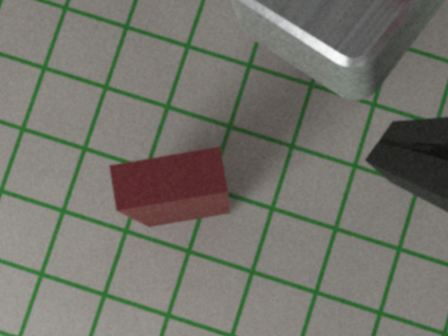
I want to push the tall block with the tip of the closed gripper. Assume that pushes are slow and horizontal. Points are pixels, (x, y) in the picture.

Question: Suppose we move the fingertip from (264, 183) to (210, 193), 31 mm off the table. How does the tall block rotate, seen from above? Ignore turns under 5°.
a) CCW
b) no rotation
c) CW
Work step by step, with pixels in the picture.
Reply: In the picture, it goes mostly left.
The center of mass is at (179, 193). Projected to the push's height, it's at (182, 198).
The push's line passes through the center of mass.
Pushing left, through the center of mass, slides it with almost no turn.
Answer: b
